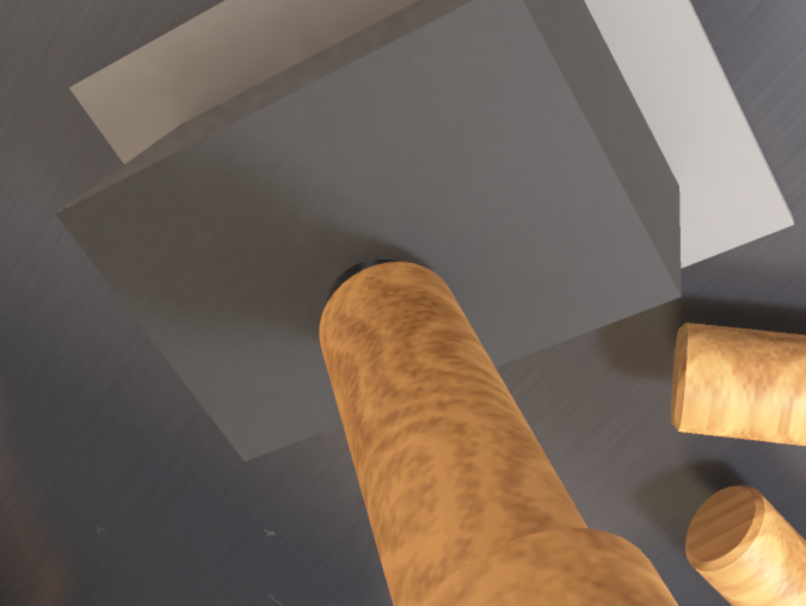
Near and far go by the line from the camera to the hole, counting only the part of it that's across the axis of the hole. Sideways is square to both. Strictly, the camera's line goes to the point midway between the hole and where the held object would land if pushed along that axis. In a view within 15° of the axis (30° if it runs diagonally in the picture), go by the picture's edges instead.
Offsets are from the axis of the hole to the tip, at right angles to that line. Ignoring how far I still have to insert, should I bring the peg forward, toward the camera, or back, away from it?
I should bring it back.
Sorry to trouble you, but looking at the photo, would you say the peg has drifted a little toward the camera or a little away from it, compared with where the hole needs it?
toward
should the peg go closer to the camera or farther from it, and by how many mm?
farther from the camera, 5.8 mm
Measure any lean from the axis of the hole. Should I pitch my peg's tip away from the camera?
No.
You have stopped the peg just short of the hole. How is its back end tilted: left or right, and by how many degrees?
Right, 24.4°
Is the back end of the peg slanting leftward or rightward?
It slants rightward.
